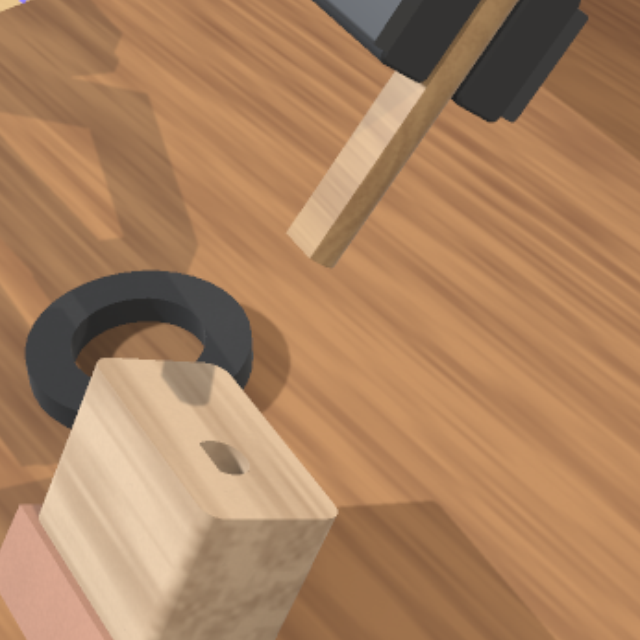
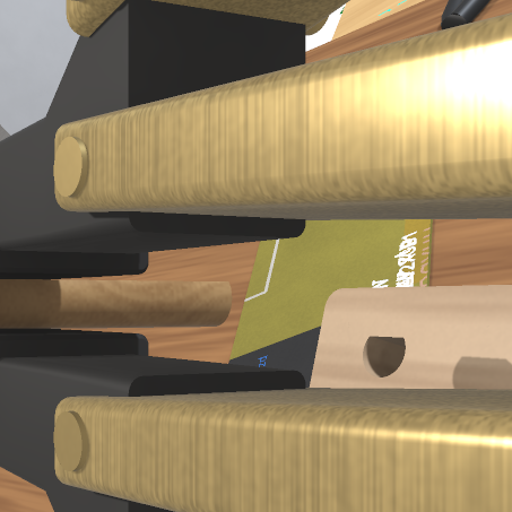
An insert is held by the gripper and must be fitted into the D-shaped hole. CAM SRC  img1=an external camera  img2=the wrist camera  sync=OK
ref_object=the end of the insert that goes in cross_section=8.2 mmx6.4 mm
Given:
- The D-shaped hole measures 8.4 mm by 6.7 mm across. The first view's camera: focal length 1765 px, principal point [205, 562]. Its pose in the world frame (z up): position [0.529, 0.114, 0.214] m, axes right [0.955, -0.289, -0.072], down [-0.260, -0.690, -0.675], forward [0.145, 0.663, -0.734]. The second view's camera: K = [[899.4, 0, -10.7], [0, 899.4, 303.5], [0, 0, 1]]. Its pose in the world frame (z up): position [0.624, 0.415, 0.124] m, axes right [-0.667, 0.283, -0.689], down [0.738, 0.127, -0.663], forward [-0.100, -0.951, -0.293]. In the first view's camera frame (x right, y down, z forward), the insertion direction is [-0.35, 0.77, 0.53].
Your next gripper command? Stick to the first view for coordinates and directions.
Swing the insert's rear end 10 deg left and 9 deg to the near side, pivoting on its tip. Move the insert 1 mm right and 1 mm to the near side. Then push it straight in.
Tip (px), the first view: [309, 250]
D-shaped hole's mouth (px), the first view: [223, 457]
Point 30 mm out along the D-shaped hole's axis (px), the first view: [299, 283]
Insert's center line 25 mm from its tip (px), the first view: [415, 95]
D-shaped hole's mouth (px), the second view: [383, 351]
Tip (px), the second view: [213, 298]
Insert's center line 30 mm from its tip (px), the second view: [25, 297]
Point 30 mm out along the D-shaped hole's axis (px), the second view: [235, 306]
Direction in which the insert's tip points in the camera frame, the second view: [0.92, 0.00, 0.39]
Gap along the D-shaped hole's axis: 35 mm
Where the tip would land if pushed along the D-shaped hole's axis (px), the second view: [388, 351]
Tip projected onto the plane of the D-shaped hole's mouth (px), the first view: [220, 453]
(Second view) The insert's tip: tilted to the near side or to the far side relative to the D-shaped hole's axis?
Far side
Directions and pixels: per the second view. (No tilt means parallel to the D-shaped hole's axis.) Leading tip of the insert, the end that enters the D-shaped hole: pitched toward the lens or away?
Away
